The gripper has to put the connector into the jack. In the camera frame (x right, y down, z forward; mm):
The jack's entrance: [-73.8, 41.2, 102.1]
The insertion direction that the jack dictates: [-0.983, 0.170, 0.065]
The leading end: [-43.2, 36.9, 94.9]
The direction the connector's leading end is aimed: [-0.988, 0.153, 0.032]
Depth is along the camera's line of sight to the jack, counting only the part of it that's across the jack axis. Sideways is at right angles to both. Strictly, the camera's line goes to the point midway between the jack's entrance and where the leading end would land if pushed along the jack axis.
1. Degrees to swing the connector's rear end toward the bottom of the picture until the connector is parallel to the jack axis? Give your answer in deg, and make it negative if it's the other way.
0
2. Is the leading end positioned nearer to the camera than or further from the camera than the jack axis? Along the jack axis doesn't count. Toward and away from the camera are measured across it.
Nearer
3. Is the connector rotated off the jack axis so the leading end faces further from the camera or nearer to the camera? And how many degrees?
Nearer, 2°
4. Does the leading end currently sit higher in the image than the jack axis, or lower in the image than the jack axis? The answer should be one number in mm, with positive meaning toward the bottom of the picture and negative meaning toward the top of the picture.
2.4
